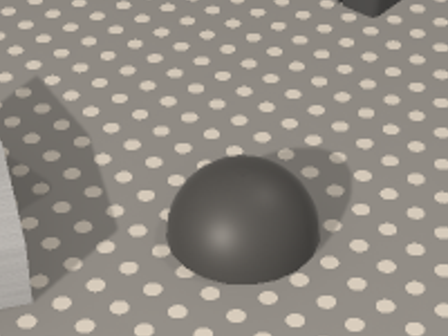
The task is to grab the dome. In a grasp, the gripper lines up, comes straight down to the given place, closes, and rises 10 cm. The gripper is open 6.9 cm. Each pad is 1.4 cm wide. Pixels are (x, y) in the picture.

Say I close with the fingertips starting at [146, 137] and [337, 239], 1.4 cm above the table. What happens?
It slips out of the fingers as they lift.
